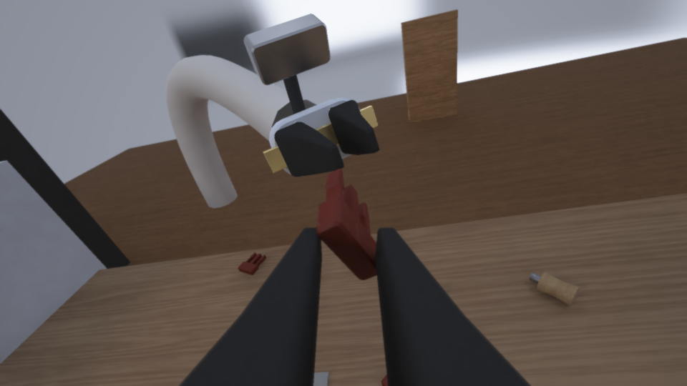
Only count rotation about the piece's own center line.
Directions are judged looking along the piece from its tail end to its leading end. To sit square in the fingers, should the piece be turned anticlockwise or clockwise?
Clockwise
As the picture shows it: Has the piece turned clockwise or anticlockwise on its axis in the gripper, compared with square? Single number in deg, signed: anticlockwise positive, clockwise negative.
31
